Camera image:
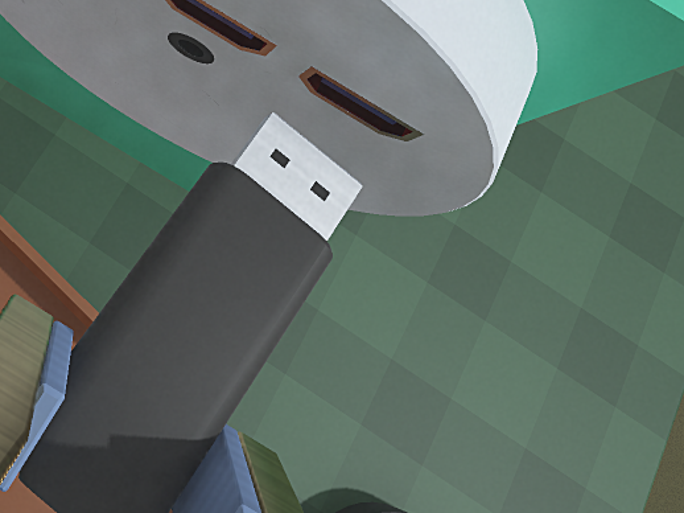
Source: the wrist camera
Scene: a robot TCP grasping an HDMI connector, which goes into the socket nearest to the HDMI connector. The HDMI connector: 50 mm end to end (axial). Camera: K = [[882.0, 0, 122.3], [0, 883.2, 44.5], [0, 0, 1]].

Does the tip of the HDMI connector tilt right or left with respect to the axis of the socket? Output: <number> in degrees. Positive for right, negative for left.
7
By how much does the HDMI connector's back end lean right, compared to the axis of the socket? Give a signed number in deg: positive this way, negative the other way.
-7
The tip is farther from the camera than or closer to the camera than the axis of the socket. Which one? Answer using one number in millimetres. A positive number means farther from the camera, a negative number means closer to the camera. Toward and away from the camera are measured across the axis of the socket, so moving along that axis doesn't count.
-6
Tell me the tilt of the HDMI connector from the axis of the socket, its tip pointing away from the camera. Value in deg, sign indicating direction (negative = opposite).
3
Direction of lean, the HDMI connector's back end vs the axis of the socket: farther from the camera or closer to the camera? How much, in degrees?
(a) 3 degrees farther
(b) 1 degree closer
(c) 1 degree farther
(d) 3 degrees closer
d
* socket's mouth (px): (356, 106)
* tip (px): (311, 151)
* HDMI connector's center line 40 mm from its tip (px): (116, 433)
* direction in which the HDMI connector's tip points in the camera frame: [0.60, -0.72, 0.35]
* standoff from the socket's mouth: 10 mm
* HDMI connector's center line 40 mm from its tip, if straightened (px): (157, 463)
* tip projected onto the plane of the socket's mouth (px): (345, 82)
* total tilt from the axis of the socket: 8 degrees
